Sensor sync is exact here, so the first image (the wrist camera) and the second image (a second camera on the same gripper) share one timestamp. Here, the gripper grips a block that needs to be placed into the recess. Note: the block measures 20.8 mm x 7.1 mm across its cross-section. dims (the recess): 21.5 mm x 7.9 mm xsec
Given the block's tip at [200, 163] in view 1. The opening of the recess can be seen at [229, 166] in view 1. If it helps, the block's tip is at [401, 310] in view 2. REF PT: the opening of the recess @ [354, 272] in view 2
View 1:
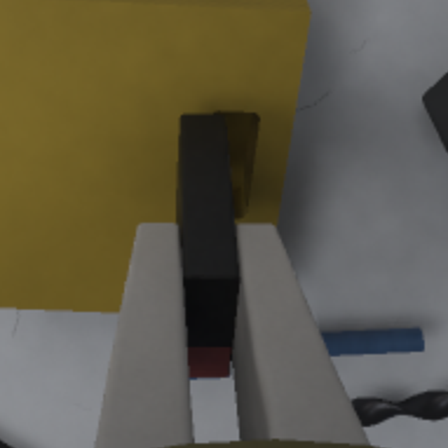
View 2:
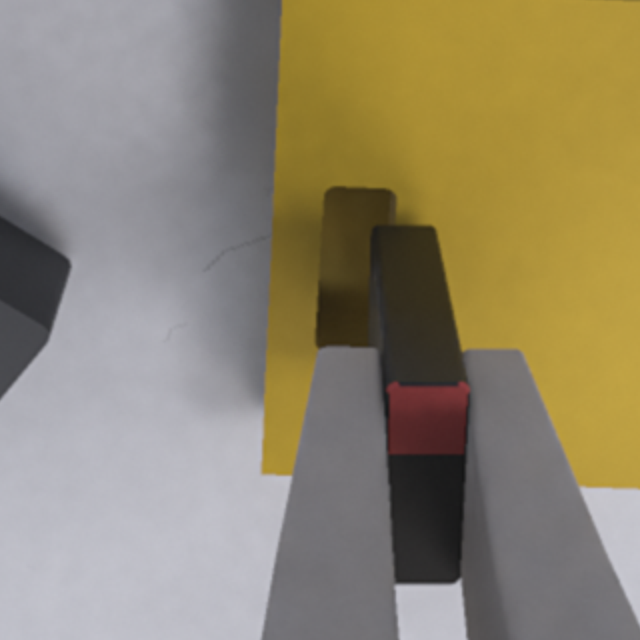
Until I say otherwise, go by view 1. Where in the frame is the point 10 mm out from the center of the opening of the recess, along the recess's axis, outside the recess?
[234, 206]
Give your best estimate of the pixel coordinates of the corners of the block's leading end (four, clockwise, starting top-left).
[179, 112], [226, 113], [218, 210], [175, 209]
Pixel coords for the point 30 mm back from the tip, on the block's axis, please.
[207, 321]
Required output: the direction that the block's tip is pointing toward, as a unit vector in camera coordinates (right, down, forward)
[0.01, -0.56, 0.83]
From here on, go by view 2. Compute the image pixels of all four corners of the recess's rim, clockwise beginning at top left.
[324, 185], [398, 188], [383, 353], [314, 351]
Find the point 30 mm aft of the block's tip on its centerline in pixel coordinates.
[423, 478]
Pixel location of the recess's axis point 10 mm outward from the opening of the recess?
[356, 326]
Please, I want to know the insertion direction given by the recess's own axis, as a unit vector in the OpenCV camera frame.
[-0.01, -0.41, 0.91]
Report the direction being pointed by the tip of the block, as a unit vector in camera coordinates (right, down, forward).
[-0.03, -0.31, 0.95]
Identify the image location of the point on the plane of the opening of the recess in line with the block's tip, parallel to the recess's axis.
[399, 294]
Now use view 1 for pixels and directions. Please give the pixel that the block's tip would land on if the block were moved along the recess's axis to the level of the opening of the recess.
[199, 151]
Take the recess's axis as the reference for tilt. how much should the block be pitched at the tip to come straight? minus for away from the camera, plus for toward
-6°
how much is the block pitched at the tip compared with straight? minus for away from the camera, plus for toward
+6°
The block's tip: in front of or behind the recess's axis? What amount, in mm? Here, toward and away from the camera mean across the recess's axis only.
in front, 3.5 mm
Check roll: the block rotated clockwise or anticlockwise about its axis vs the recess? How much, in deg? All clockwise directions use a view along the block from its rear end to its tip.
anticlockwise, 2°
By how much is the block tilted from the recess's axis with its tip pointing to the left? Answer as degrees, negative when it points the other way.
-1
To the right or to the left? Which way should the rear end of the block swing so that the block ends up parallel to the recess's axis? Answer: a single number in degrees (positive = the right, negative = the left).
1
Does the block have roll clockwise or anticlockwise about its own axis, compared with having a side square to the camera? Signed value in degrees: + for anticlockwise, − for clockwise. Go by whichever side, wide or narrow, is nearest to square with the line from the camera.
-5
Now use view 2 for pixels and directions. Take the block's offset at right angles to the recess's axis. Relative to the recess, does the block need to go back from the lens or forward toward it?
Forward toward the lens, 3.3 mm.
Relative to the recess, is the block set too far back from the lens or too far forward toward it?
Too far back from the lens, 3.3 mm.
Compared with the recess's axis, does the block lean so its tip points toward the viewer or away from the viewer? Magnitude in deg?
away, 6°
